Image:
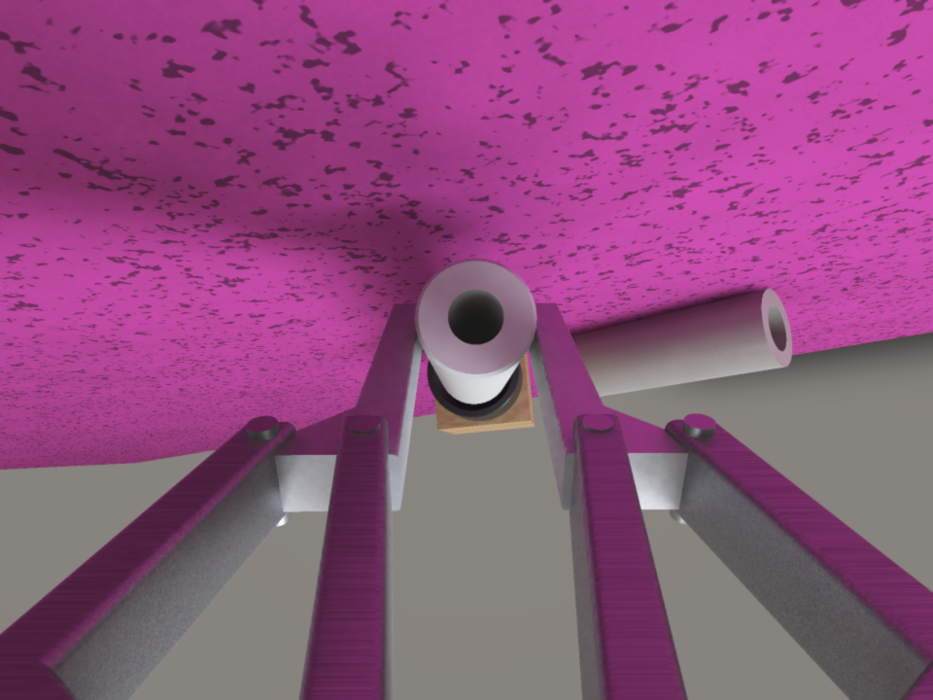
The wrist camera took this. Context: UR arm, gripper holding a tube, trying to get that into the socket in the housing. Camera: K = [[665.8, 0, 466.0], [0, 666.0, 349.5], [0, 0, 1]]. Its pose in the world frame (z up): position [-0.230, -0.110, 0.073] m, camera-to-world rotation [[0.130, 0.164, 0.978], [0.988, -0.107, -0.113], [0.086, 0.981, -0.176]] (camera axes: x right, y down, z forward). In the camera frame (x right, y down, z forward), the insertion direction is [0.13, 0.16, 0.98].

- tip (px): (473, 369)
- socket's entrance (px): (472, 370)
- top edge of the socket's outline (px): (472, 336)
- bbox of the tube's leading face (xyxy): [439, 335, 508, 403]
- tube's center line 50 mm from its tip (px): (474, 351)
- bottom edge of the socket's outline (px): (472, 405)
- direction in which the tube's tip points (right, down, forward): [0.01, 0.13, 0.99]

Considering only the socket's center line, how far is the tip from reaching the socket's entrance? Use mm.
Can't tell exactly when looking along the axis: roughly 0 to 16 mm. A look from the side would settle it.
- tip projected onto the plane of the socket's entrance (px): (476, 372)
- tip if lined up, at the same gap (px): (469, 367)

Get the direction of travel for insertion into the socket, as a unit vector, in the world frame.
[1.00, 0.00, 0.00]

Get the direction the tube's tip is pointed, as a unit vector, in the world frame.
[0.99, -0.12, -0.05]

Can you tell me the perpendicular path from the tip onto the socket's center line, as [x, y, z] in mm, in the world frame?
[0.0, -1.4, -0.9]

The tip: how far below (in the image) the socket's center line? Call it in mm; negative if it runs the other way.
0.8

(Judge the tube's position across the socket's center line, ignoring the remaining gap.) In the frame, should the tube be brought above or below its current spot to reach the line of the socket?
Above

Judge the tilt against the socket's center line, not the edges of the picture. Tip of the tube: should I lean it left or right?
Right.

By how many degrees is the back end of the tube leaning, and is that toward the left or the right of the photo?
7°, toward the right.

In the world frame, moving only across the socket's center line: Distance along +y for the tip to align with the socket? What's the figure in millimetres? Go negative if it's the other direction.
-1.4

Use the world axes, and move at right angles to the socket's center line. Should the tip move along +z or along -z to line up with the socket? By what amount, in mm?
-z, 0.9 mm

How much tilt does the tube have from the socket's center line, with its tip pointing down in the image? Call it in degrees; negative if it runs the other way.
-2

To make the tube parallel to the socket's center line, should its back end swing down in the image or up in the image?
up

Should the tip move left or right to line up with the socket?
left

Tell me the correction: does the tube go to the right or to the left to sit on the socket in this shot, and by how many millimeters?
To the left, 1.5 millimeters
